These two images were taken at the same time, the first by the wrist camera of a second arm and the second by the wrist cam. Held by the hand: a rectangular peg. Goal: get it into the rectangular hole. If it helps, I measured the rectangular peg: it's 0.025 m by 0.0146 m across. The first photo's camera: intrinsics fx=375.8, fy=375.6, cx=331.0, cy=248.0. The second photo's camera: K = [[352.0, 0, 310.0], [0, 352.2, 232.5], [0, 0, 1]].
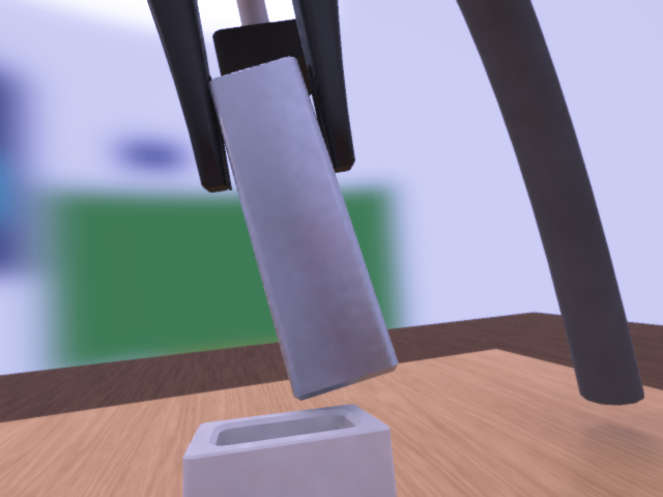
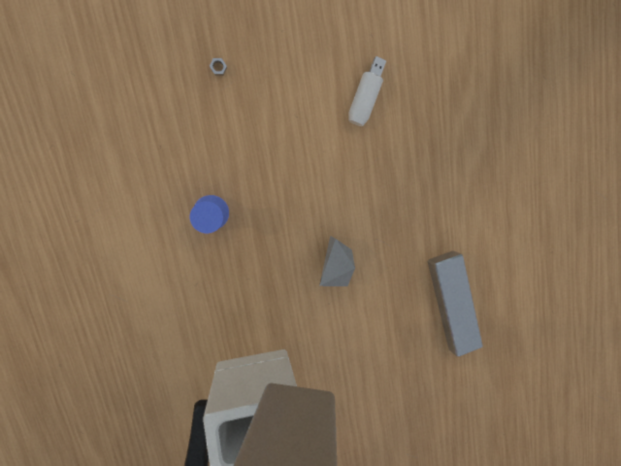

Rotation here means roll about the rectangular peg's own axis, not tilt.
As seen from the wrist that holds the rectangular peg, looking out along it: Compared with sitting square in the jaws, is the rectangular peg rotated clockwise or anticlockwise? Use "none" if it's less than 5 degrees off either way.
Clockwise
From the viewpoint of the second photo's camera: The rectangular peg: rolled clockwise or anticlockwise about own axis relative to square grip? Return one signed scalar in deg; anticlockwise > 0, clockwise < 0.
-7.8
